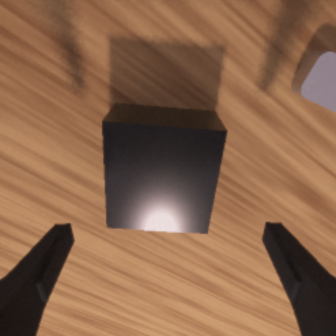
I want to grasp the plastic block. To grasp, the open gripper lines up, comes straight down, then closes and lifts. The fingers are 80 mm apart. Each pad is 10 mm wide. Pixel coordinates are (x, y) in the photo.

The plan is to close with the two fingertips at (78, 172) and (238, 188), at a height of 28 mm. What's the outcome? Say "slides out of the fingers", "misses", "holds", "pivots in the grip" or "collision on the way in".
holds
